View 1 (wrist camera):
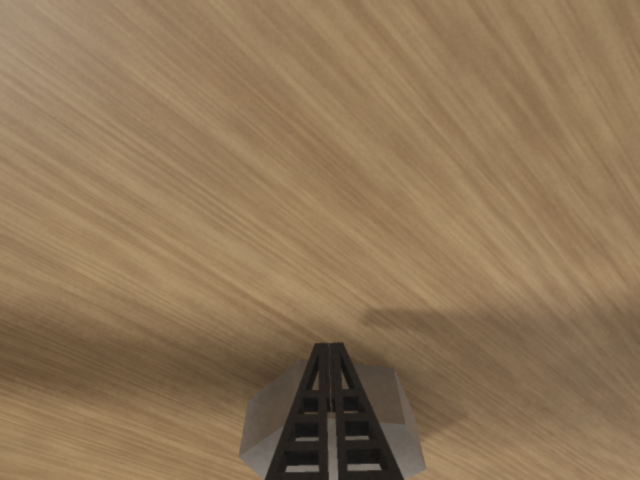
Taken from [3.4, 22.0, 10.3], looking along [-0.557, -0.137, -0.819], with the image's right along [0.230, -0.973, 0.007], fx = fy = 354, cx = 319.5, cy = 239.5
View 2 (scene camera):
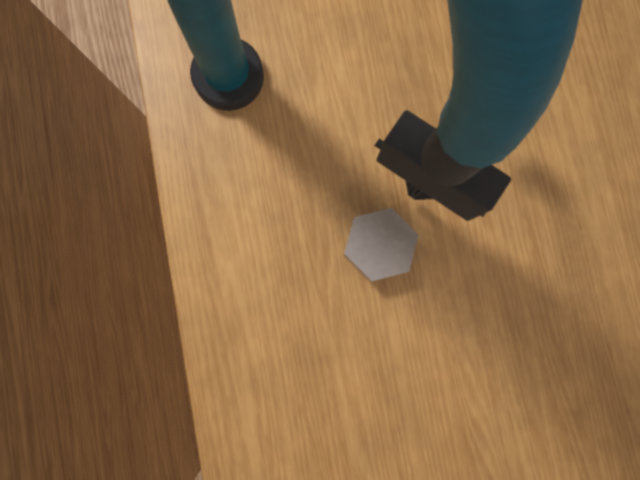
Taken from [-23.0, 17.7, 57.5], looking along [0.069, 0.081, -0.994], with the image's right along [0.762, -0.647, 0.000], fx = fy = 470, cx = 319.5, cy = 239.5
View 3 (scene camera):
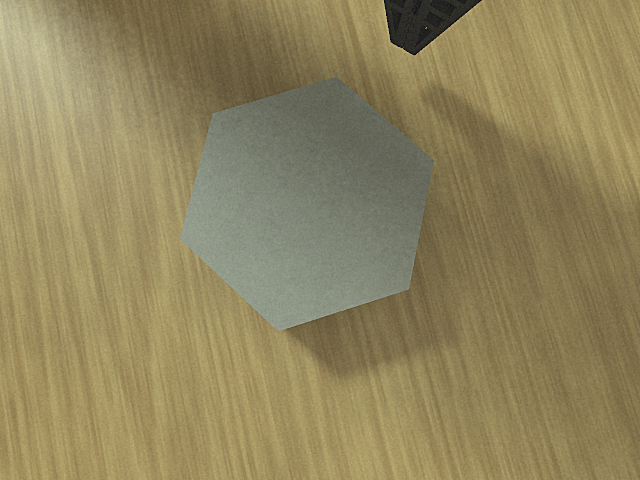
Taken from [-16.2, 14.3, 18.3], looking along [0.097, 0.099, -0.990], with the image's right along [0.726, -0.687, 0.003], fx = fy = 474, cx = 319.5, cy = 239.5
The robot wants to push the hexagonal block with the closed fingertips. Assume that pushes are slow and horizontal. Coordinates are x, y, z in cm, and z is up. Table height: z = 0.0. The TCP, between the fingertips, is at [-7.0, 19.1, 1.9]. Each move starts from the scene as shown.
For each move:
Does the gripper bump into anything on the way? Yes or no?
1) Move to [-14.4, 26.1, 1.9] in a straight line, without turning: No
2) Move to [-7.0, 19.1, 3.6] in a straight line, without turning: No
